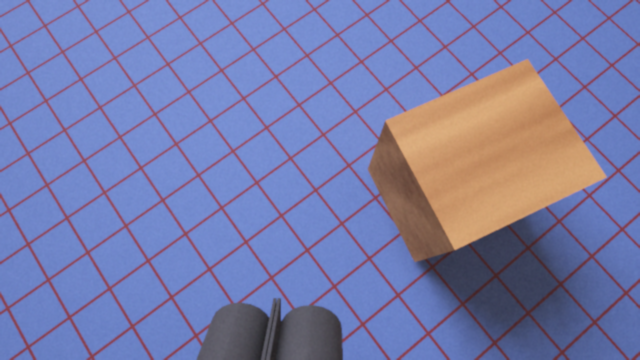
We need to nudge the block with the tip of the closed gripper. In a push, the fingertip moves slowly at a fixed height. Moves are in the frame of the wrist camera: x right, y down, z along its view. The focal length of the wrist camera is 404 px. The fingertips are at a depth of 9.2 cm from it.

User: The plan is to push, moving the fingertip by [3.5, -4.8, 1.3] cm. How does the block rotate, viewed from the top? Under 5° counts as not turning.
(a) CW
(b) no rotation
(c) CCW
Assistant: a

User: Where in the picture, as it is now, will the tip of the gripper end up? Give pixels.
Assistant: [416, 135]

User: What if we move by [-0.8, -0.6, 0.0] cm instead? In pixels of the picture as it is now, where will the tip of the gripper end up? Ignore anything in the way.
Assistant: [243, 315]

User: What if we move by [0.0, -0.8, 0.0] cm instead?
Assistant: [278, 303]

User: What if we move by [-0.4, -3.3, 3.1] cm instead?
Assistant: [274, 190]
